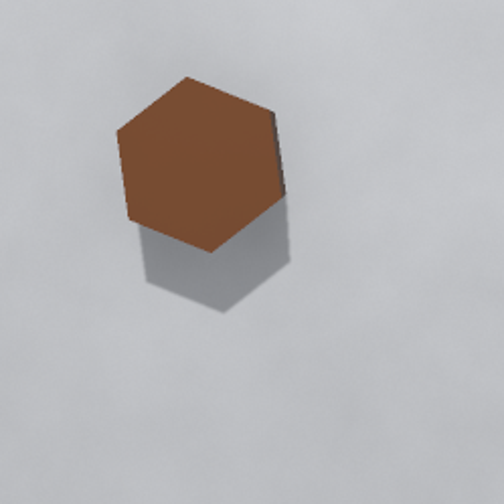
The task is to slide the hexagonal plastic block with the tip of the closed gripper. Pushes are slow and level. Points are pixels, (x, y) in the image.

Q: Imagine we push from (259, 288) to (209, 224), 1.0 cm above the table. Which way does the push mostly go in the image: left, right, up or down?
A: up

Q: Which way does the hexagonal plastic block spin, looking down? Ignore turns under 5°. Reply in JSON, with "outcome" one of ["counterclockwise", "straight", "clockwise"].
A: {"outcome": "clockwise"}
